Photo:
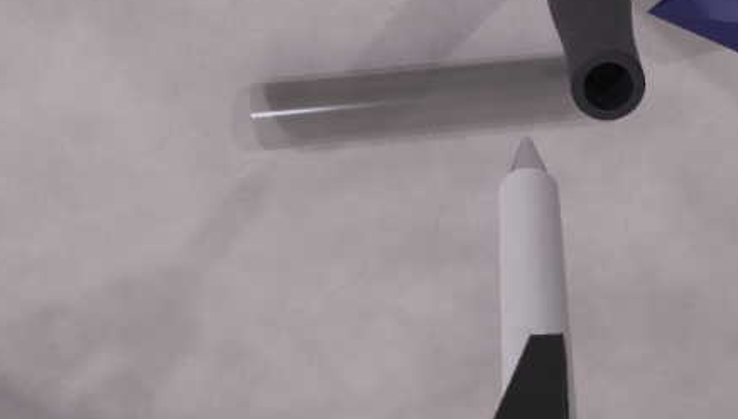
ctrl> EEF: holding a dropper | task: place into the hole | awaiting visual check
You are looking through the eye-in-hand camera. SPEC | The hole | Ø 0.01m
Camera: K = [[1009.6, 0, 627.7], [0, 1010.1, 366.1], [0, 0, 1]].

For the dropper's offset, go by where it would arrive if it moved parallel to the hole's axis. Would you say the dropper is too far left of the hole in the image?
Yes
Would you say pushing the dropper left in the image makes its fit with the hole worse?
Yes
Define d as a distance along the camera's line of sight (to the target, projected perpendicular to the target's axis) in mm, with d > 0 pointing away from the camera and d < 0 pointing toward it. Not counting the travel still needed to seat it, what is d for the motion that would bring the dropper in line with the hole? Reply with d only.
-8.0
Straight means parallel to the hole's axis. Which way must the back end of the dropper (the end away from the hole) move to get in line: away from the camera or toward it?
Toward it
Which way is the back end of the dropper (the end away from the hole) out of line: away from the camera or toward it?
Away from the camera
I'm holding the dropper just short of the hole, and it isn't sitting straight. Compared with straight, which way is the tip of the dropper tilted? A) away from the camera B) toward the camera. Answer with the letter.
B
